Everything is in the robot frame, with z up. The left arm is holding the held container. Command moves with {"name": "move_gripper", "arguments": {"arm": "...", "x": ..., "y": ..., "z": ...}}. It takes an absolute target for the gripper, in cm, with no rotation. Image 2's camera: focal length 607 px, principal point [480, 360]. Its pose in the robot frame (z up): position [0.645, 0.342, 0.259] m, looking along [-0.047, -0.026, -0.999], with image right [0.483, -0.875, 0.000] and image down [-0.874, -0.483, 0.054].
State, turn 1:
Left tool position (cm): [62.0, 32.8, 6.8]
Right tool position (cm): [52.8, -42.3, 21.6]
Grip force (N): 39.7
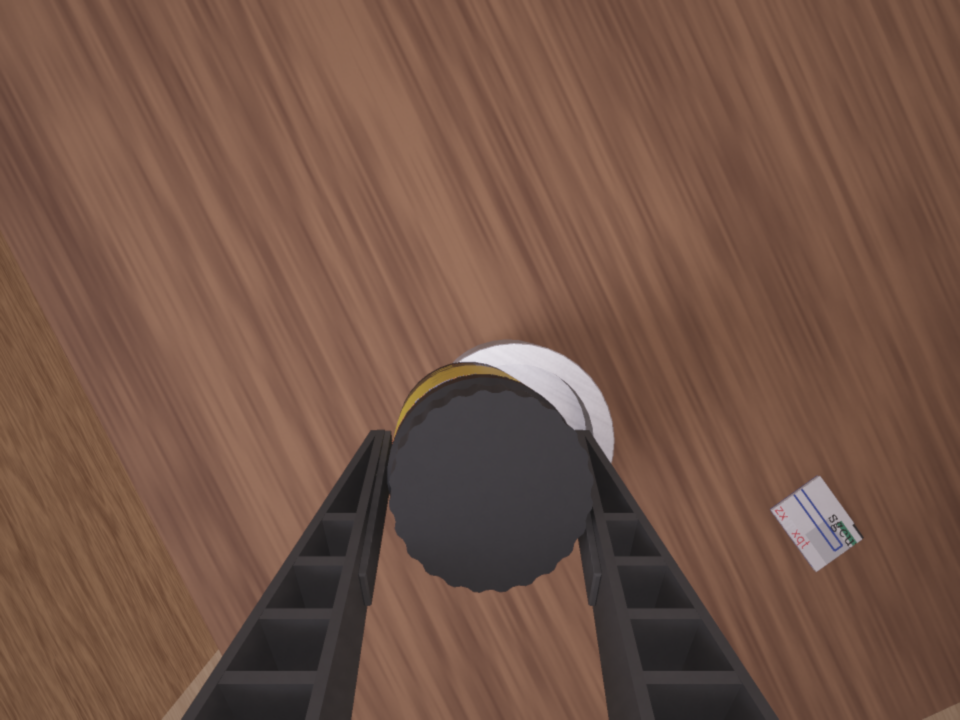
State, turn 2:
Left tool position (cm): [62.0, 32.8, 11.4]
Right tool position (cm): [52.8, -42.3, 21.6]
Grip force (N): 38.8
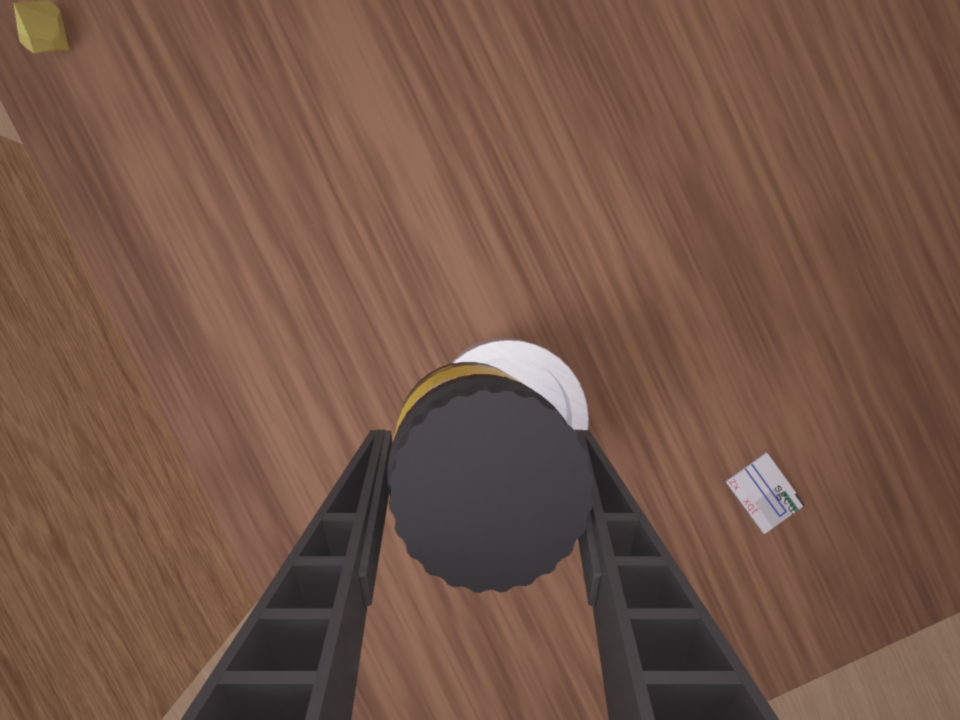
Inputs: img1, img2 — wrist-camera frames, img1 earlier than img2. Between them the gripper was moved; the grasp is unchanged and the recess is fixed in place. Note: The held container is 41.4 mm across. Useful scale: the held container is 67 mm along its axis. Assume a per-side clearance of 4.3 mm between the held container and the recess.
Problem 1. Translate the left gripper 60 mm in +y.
{"name": "move_gripper", "arguments": {"arm": "left", "x": 62.0, "y": 38.8, "z": 11.4}}
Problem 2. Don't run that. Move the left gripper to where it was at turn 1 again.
{"name": "move_gripper", "arguments": {"arm": "left", "x": 62.0, "y": 32.8, "z": 6.8}}
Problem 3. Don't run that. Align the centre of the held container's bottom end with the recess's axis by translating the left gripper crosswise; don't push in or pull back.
{"name": "move_gripper", "arguments": {"arm": "left", "x": 62.2, "y": 31.2, "z": 11.4}}
